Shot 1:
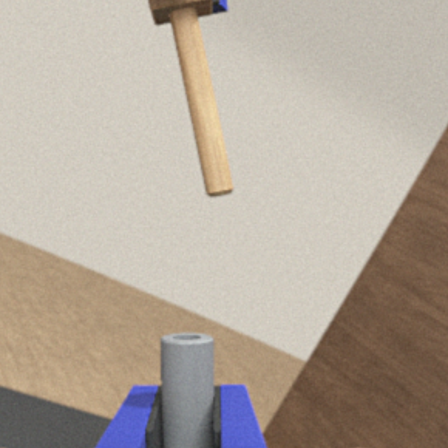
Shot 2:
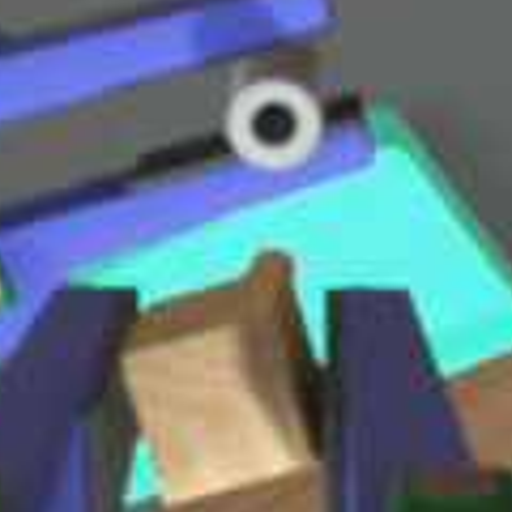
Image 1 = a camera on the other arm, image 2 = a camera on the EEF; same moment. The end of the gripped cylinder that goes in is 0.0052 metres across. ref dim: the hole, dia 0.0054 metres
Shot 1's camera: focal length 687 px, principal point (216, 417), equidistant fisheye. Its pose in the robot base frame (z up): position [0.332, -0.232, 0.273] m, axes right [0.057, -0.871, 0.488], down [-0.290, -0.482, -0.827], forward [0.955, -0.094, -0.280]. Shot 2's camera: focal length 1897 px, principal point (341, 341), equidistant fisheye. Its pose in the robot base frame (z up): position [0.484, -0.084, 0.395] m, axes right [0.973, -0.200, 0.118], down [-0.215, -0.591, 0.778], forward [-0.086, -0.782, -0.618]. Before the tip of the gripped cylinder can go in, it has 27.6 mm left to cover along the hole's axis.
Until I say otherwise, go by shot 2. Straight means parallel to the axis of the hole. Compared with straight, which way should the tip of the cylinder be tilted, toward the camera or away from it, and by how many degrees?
Toward the camera, 11°
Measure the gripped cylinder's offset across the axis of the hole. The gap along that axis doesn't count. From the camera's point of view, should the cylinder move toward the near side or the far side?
Toward the near side.
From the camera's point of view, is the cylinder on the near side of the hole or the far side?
The far side.
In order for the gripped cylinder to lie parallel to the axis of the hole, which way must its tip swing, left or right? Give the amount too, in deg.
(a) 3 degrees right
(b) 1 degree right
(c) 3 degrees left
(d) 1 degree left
c
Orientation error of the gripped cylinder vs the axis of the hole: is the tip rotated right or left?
right
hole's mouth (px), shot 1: (186, 337)
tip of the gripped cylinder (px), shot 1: (220, 195)
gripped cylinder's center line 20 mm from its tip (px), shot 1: (199, 94)
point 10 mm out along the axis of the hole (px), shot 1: (186, 286)
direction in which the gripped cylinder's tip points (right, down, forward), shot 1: [0.19, 0.94, 0.27]
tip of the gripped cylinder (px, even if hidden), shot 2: (272, 269)
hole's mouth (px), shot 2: (274, 124)
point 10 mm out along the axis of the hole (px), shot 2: (271, 151)
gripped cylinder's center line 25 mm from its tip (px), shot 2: (252, 319)
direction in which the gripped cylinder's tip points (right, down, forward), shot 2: [0.03, -0.21, 0.98]
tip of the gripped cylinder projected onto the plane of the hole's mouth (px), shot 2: (280, 182)
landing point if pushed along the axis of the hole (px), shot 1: (220, 338)
